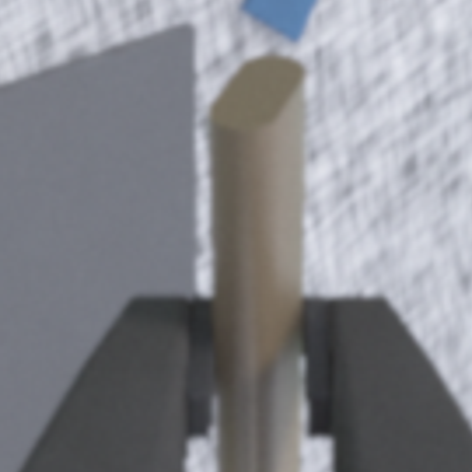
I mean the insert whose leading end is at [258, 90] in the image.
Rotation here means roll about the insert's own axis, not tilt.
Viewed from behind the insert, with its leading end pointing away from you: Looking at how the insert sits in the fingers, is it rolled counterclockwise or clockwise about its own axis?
counterclockwise
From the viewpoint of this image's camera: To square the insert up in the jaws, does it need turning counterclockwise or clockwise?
counterclockwise
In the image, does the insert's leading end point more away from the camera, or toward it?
toward
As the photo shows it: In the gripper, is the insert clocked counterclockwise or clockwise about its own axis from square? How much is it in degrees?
clockwise, 19 degrees
